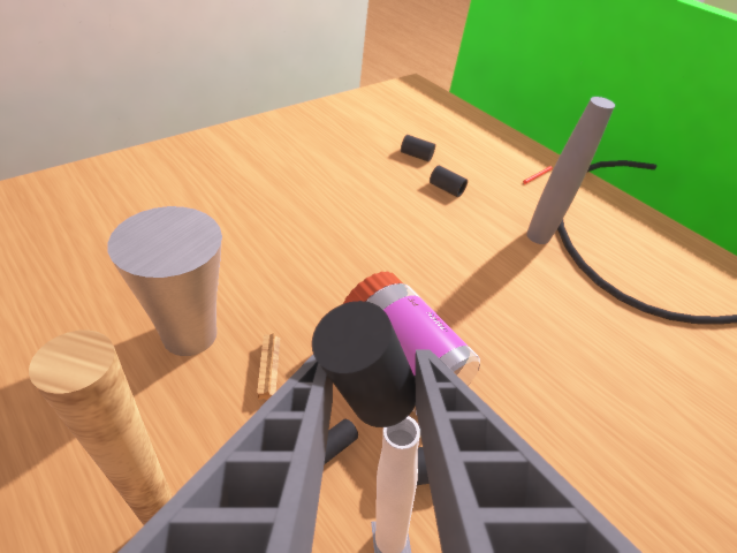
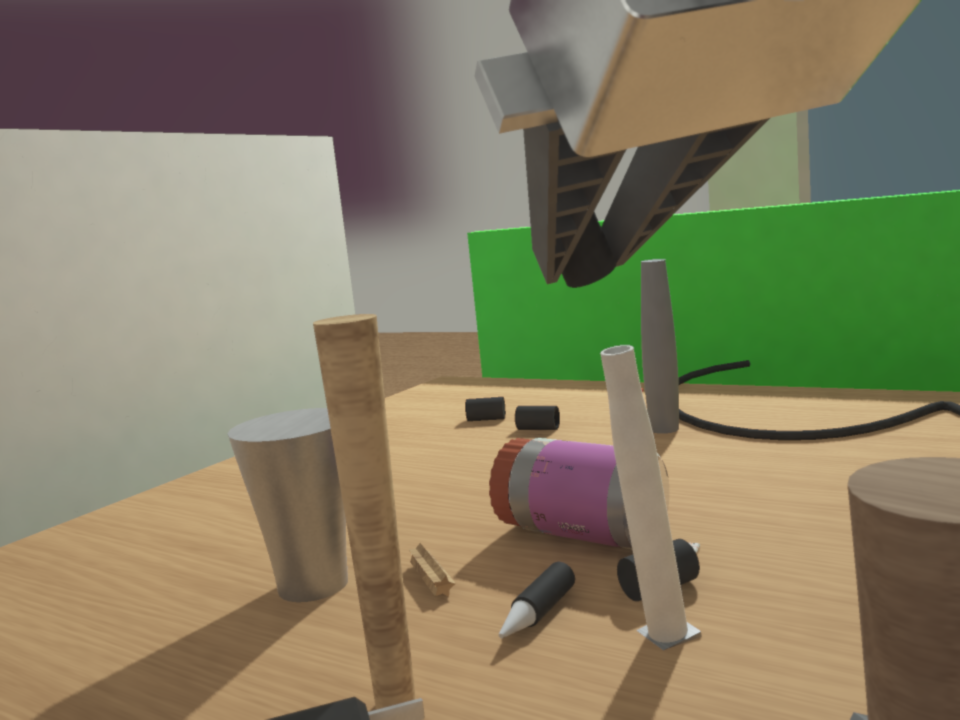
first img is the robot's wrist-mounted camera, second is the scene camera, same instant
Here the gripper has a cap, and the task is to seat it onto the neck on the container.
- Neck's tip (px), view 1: (401, 431)
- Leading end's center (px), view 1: (384, 394)
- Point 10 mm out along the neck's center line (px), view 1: (402, 416)
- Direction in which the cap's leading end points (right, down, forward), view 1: [0.27, 0.60, 0.75]
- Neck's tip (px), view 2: (616, 350)
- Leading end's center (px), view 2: (591, 274)
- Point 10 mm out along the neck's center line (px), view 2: (611, 323)
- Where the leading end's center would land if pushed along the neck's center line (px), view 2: (606, 356)
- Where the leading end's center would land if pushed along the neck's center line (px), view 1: (382, 443)

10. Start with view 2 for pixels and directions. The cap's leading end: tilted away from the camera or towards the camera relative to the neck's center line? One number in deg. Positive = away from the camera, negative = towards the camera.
10

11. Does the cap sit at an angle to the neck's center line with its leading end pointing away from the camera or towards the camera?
Away

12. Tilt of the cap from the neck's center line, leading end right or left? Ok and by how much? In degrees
Right, 12°

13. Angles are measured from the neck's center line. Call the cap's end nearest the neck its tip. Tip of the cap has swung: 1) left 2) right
2

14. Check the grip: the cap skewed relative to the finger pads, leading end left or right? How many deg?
Right, 16°

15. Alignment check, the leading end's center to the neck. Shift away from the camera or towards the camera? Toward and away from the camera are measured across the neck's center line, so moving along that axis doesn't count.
Away

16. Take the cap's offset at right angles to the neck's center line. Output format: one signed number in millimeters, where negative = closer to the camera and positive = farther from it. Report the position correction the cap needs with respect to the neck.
6.0

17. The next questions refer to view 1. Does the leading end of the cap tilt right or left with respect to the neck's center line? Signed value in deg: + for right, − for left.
15

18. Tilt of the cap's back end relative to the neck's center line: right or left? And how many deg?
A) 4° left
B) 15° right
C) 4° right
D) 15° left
D

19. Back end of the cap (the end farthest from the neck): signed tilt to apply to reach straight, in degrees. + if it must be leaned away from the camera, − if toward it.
6°
